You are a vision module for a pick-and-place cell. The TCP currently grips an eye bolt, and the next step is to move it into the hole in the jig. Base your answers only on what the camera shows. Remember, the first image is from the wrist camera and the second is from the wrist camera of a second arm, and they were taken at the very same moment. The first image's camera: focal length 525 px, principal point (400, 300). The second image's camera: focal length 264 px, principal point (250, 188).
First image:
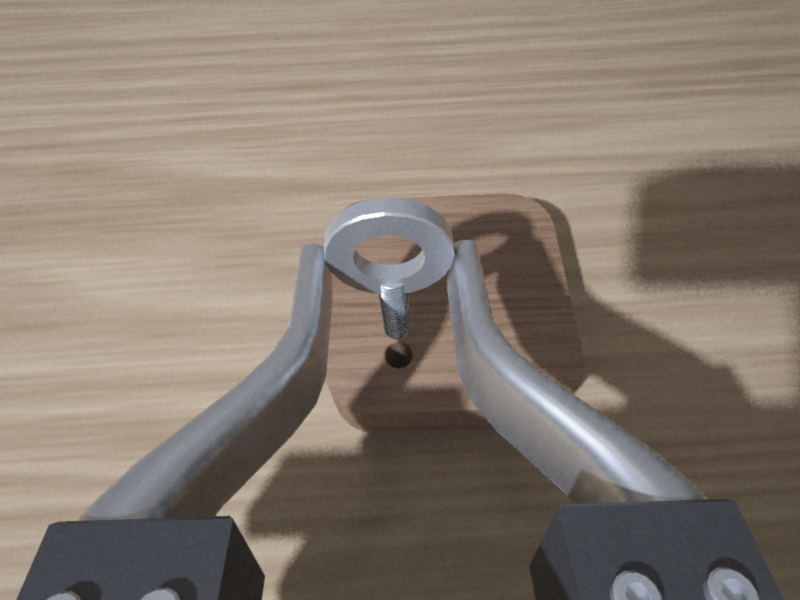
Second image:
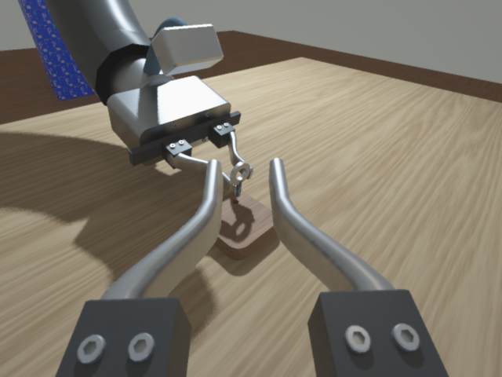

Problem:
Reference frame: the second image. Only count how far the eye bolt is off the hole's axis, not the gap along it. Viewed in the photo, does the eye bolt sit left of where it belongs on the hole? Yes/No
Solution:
No
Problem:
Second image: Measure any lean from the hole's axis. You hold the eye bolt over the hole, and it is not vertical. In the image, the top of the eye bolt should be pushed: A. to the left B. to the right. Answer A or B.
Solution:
A
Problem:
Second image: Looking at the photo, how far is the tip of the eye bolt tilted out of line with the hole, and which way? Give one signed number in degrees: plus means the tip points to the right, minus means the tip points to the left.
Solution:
-4°
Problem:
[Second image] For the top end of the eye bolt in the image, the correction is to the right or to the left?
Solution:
left
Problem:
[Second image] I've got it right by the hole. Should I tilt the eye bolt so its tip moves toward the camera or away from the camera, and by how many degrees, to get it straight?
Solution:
Tip toward the camera, 2°
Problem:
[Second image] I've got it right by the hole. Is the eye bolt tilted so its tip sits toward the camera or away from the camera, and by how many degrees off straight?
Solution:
Tip away from the camera, 2°
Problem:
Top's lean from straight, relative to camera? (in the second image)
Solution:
2° toward the camera.
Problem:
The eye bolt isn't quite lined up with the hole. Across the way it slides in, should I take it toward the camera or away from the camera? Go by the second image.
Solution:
away
